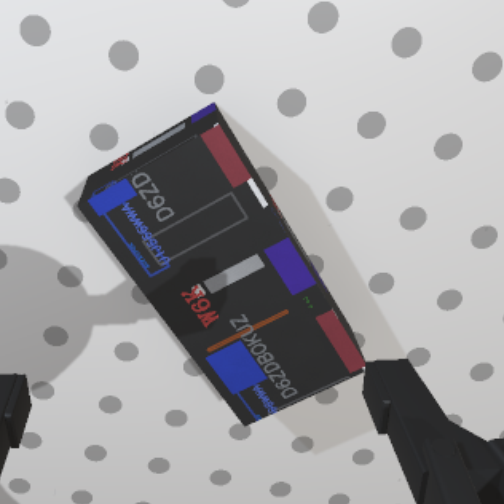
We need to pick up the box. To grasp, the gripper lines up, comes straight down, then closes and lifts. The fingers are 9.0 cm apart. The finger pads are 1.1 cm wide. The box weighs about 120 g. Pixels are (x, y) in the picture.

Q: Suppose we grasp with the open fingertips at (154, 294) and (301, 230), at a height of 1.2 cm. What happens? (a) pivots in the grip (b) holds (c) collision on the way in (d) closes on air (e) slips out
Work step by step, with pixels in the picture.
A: Way in: clear.
The fingers overlap it by 2.6 cm from their tips.
Width at the pads: 7.9 cm
Once gripped, the pads press on it about 5° from head-on.
Weight: about 120 g
Center of mass: (230, 274), 0.5 cm horizontally from the middle of where it's gripped
The pads can hold that.
Answer: b
